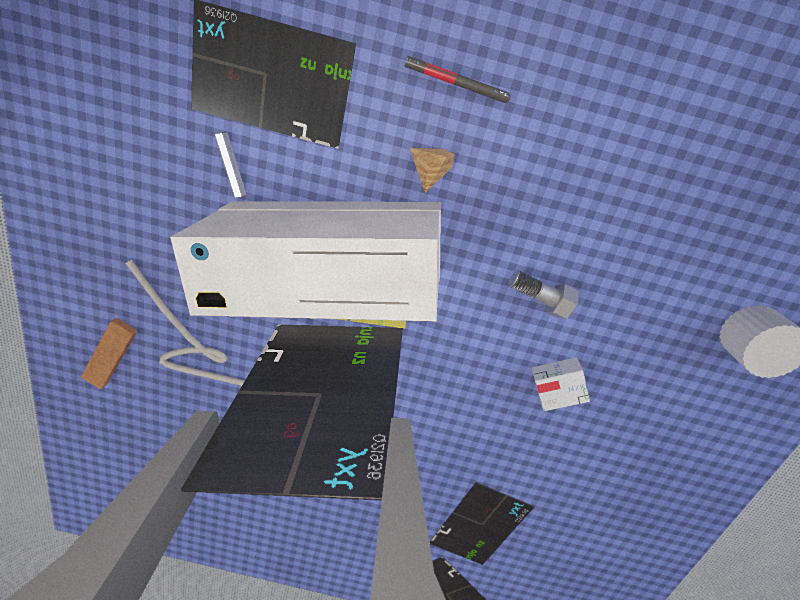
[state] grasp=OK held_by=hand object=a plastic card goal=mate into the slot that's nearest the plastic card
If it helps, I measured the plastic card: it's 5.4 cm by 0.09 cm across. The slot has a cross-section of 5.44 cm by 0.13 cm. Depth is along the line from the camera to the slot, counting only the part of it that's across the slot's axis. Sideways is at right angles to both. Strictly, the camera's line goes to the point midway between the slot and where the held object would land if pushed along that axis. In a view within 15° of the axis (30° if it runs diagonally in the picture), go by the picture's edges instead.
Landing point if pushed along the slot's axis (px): (353, 298)
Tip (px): (340, 326)
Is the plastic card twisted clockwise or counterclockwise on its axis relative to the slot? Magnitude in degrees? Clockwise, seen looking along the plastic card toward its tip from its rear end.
Clockwise, 1°
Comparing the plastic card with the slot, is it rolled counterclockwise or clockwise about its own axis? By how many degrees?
Clockwise, 1°
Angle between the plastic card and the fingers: 0°
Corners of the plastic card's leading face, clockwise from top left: (281, 324), (399, 327), (399, 329), (281, 325)
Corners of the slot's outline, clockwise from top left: (300, 300), (406, 302), (406, 305), (301, 302)
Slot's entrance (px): (353, 302)
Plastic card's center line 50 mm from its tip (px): (313, 404)
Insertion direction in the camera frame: [0.09, -0.43, 0.90]
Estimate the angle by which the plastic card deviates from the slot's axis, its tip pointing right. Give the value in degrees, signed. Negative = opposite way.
-3
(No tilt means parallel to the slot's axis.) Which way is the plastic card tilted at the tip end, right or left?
Left
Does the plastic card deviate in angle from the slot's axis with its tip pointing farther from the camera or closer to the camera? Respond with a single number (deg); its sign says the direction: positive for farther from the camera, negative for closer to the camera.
-1
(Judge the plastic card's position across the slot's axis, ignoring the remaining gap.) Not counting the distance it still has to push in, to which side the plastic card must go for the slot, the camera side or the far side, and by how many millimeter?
To the far side, 2 mm.
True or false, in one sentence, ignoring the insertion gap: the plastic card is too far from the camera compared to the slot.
False, it is not too far from the camera.
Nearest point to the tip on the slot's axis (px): (340, 331)
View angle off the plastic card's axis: 33°
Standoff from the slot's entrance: 29 mm
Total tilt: 3°
